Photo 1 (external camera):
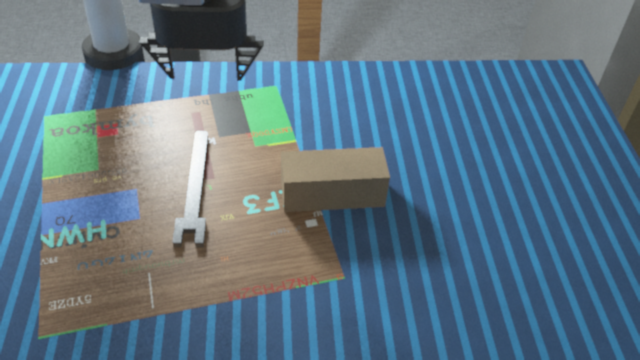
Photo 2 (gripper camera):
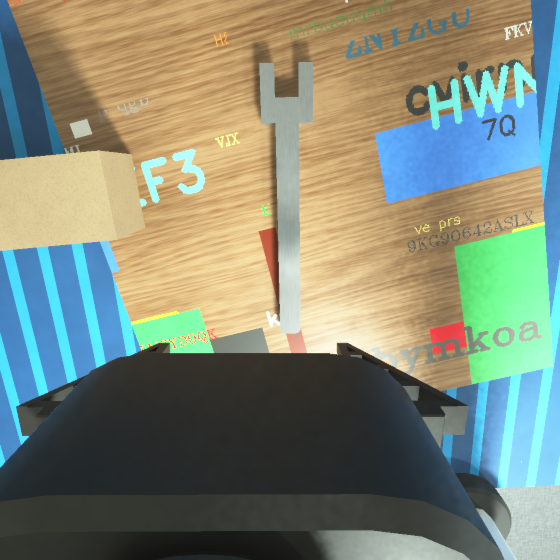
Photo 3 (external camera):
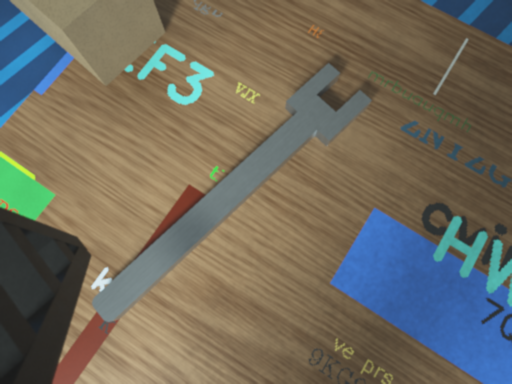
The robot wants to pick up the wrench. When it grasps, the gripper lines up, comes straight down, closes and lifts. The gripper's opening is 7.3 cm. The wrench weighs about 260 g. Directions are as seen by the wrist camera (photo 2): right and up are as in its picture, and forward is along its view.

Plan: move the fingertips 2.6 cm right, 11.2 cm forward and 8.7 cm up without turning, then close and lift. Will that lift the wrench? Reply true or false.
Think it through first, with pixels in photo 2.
Open fingertips: (249, 200) and (349, 201)
Their height above the table: 0.6 cm
Way in: clear.
The fingers overlap it by 0.4 cm from their tips.
Width at the pads: 1.5 cm
Once gripped, the pads press on it head-on.
Weight: about 260 g
Center of mass: (288, 197), 0.2 cm horizontally from the middle of where it's gripped
The pads can hold that.
Answer: true

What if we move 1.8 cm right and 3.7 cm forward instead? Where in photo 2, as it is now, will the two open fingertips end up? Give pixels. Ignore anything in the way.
(224, 335) and (360, 335)

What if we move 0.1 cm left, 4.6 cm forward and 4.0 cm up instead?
(192, 261) and (323, 261)
